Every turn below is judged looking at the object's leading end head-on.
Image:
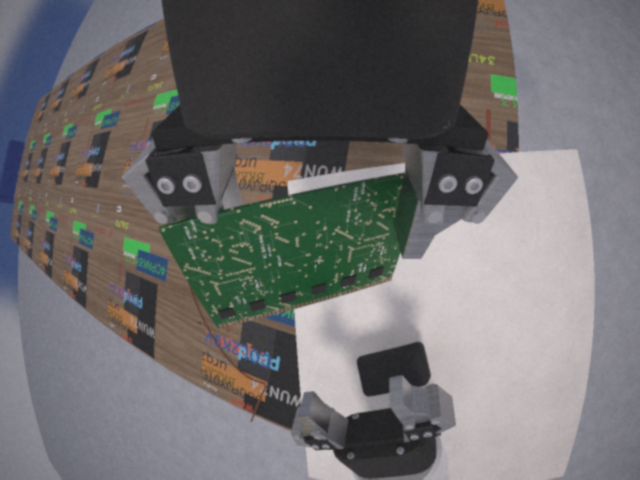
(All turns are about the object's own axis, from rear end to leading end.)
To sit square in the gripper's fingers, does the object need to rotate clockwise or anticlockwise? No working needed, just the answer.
Anticlockwise
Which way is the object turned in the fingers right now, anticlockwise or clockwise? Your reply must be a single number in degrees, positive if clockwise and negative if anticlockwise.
+18.3
